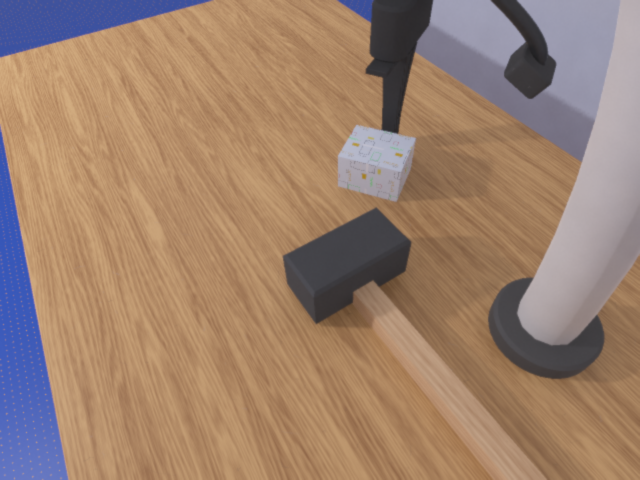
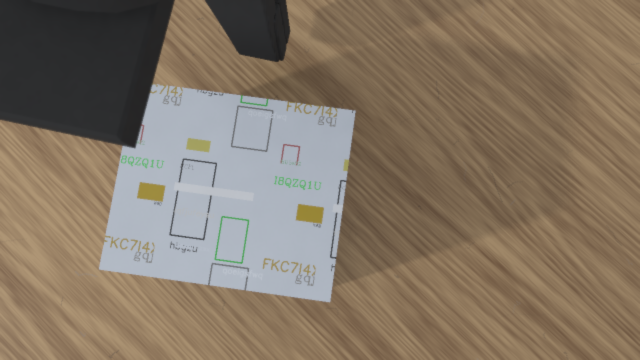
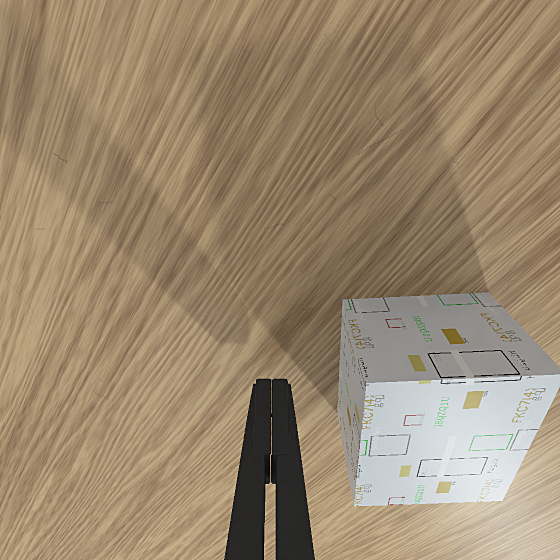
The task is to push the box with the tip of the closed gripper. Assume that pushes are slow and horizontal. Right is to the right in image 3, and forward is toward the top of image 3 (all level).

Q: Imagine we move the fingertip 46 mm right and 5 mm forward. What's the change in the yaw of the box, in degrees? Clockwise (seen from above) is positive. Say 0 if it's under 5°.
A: 0
